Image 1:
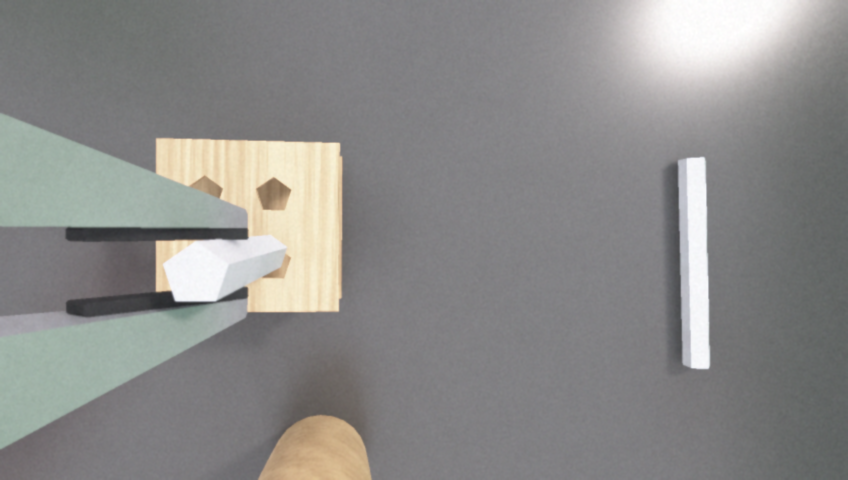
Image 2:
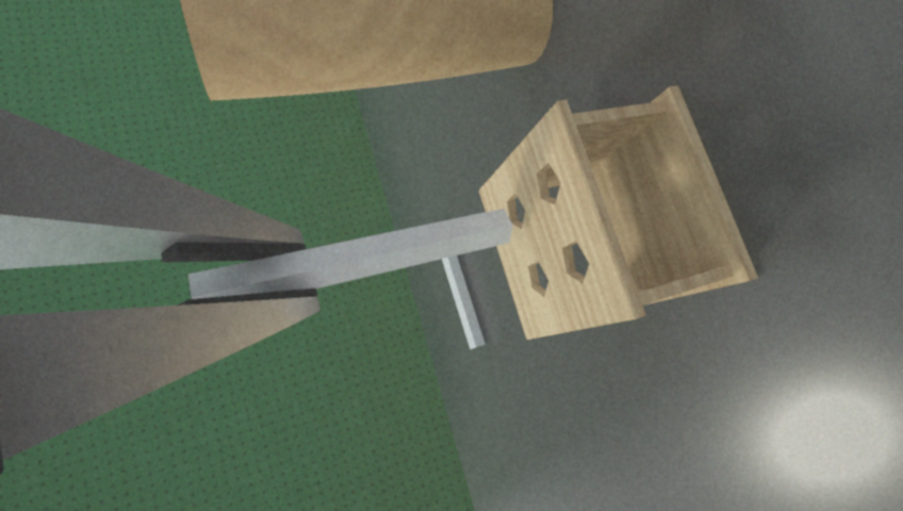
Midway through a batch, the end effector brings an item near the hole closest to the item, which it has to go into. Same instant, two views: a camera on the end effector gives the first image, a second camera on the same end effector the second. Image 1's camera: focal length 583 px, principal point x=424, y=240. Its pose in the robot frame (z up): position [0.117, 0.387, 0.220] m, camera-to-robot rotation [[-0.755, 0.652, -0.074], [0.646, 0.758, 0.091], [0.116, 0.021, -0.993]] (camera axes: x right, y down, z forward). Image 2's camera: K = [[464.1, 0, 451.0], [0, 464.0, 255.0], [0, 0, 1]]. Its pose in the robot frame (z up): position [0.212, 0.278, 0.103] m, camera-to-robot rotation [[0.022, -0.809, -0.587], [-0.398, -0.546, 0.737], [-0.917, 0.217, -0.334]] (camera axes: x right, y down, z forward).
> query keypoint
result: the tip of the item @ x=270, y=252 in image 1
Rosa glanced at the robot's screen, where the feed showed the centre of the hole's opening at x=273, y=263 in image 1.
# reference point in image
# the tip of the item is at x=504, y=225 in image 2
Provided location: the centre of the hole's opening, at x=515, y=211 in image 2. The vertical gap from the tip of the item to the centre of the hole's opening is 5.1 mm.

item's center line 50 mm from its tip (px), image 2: x=330, y=264
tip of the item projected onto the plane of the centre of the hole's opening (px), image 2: x=519, y=222
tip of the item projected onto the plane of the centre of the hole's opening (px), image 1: x=272, y=251
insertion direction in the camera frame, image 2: [0.92, -0.22, 0.33]
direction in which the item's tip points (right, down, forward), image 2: [0.92, -0.22, 0.33]
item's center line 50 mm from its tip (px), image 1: x=236, y=262
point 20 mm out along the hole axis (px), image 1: x=262, y=267
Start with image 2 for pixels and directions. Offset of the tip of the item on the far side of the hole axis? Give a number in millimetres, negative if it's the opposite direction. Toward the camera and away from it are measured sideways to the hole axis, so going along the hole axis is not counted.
-0.9
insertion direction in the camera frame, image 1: [-0.12, -0.02, 0.99]
